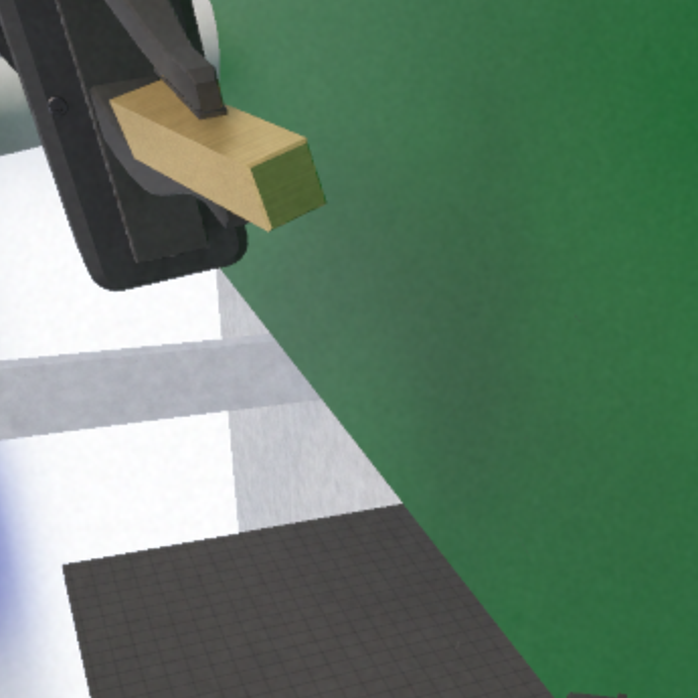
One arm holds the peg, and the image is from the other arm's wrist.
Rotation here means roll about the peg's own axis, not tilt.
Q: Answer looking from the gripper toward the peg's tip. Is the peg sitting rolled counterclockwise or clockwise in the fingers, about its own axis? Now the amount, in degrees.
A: clockwise, 8 degrees
